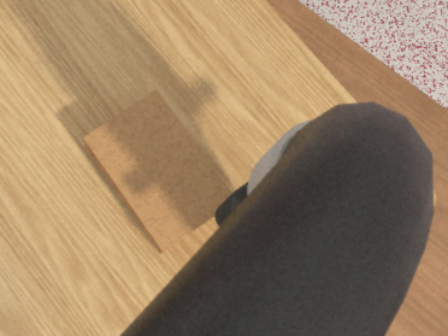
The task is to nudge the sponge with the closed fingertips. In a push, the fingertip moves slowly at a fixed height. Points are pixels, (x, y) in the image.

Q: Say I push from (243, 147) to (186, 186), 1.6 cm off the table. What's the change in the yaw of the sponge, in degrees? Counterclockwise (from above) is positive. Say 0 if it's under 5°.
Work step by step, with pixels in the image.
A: In the image, it goes mostly left.
The center of mass is at (158, 172).
The push's line passes below the center of mass.
Pushing left, below the center of mass, turns it clockwise.
Answer: -23
